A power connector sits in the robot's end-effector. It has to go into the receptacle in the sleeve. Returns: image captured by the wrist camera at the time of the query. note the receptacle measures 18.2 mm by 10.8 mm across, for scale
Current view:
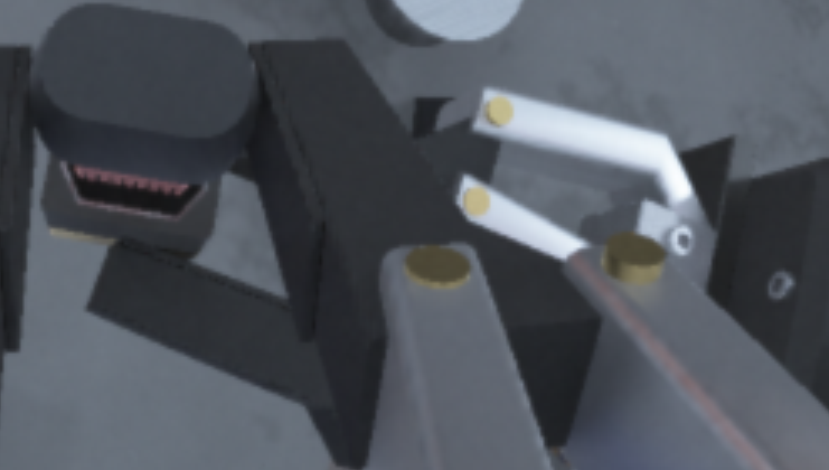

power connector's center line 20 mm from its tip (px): (142, 105)
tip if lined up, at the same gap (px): (138, 151)
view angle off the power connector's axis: 13 deg
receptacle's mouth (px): (135, 168)
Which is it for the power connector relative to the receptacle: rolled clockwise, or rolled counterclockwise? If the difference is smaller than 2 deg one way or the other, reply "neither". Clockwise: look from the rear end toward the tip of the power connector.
neither
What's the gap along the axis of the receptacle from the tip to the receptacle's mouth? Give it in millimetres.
Unclear from nearly end-on: roughly 0 to 14 mm. A look from the side would help.
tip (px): (135, 146)
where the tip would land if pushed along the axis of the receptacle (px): (133, 163)
